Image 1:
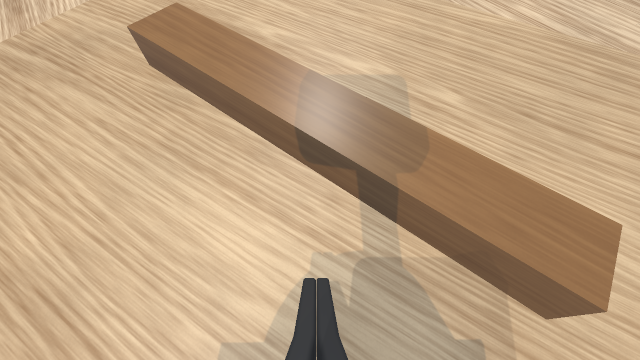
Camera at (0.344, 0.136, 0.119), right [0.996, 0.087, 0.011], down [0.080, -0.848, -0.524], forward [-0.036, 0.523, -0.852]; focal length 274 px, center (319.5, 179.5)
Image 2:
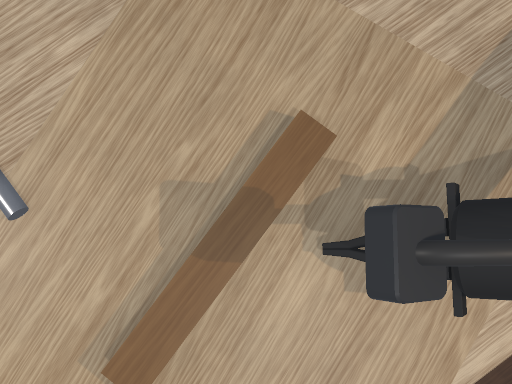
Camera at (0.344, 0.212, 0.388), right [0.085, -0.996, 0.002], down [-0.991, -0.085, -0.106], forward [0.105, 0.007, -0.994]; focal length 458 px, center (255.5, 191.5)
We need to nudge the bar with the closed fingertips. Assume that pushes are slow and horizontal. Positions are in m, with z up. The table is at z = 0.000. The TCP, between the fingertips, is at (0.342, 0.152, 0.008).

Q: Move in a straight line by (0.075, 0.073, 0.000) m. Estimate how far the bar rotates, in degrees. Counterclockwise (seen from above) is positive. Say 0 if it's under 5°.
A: 23

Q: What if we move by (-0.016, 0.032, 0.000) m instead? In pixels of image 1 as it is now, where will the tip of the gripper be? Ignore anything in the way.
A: (286, 215)
